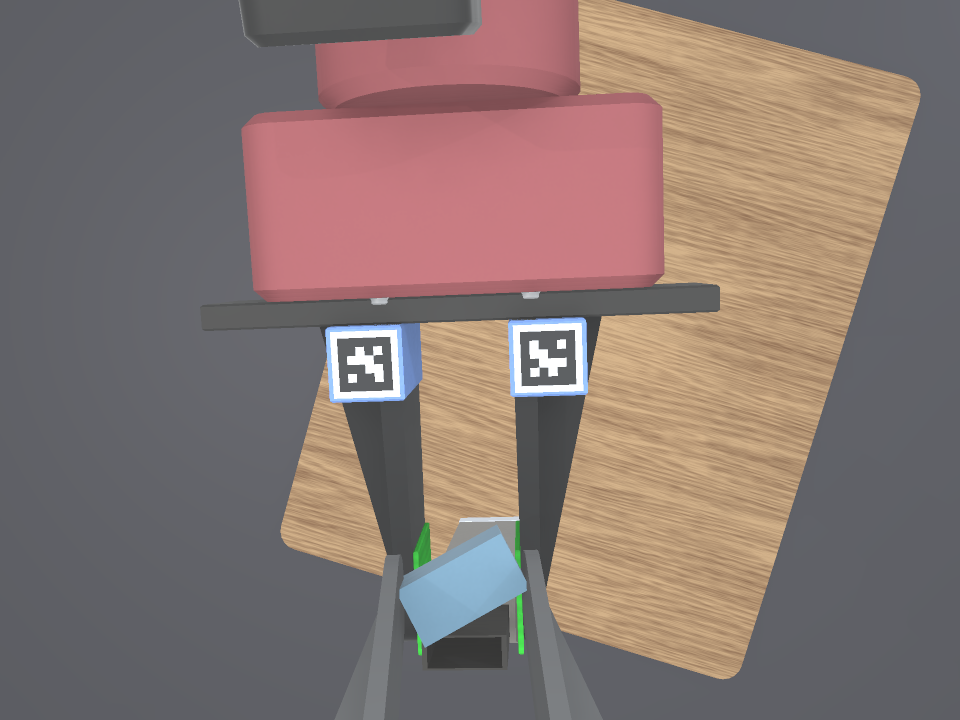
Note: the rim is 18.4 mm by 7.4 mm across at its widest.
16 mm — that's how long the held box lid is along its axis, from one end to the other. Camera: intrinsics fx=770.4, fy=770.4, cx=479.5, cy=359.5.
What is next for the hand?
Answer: Tilt the held box lid's back end 3.7° left and 5.9° to the far side, pivoting on its leading end. Roll it 26.5° clockwise, as seen from its back end. Shift the held box lid 4.6 mm right and 16.9 mm to the far side. Then slide it straight on.

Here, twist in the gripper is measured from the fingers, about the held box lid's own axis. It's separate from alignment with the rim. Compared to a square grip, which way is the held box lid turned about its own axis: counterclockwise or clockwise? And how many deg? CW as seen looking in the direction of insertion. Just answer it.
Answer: counterclockwise, 26.5°
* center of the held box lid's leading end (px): (462, 575)
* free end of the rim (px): (464, 652)
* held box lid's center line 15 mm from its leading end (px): (463, 589)
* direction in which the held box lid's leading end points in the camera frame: [-0.03, 0.10, 0.99]
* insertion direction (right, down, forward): [0.06, 0.02, 1.00]
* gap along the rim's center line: 3.1 mm
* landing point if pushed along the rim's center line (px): (464, 571)
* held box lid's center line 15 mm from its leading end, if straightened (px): (456, 595)
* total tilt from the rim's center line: 6.9°
